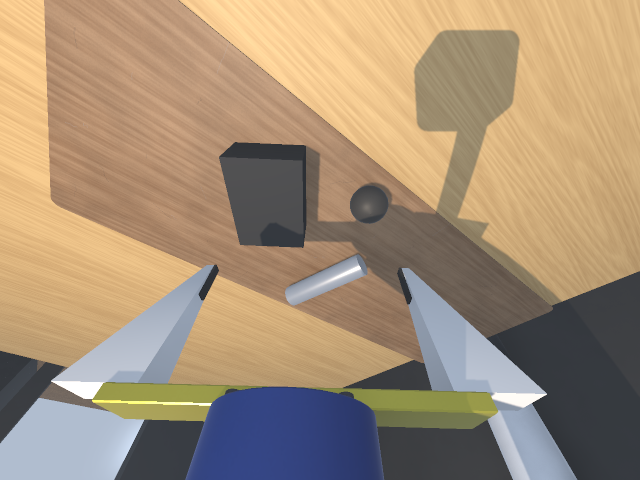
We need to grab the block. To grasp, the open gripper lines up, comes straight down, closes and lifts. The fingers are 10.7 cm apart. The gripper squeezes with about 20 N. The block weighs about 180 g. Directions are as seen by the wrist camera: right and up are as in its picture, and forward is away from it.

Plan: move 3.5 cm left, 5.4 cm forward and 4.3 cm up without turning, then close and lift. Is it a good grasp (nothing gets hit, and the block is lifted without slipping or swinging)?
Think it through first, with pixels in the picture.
Open fingertips: (205, 208) and (333, 209)
Their height above the table: 4.1 cm
Way in: clear.
Between the pads: nothing. They close 0.4 cm short of it.
Answer: No
